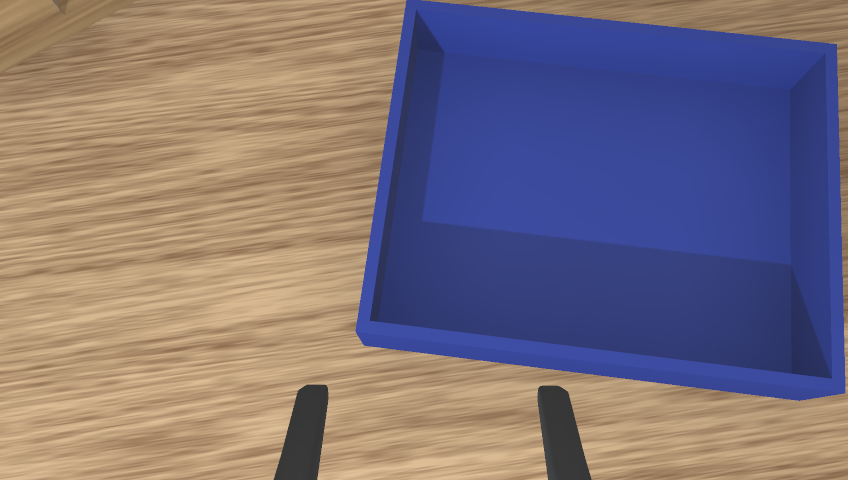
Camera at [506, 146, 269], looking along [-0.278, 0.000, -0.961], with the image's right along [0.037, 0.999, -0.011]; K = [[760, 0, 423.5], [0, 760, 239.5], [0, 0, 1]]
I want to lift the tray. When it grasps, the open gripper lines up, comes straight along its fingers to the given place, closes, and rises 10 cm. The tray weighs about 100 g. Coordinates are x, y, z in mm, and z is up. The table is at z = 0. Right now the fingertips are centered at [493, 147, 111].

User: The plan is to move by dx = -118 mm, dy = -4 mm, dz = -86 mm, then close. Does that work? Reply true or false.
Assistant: true

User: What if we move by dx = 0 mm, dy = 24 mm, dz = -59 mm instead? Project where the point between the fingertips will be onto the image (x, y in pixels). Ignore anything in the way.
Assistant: [516, 407]
